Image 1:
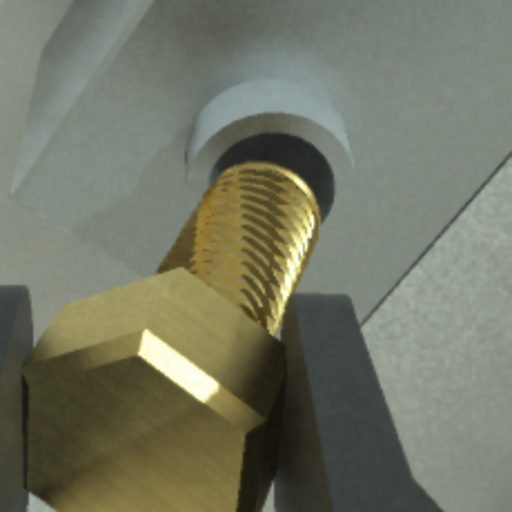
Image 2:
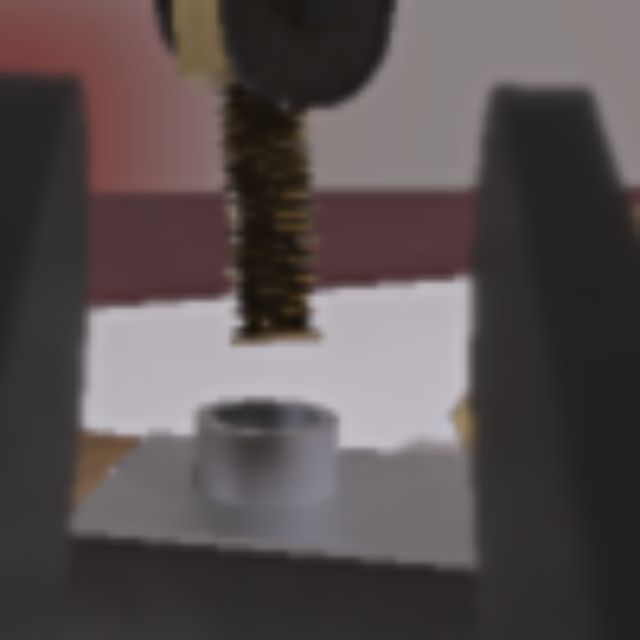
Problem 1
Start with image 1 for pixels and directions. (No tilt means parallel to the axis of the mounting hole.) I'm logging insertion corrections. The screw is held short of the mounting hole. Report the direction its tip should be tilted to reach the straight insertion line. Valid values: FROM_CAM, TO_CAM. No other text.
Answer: TO_CAM
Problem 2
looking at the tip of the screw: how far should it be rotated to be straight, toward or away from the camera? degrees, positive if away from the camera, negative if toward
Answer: -3°
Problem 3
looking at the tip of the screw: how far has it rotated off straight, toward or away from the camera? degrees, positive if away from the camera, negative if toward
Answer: +3°
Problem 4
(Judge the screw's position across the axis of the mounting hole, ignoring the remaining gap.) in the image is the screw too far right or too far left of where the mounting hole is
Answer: too far left
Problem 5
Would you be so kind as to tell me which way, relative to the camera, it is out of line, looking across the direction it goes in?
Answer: Toward the camera
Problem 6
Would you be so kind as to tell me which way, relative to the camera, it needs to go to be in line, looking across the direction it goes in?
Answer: Away from the camera
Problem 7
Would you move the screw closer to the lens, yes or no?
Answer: No
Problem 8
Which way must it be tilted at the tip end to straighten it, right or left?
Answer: left
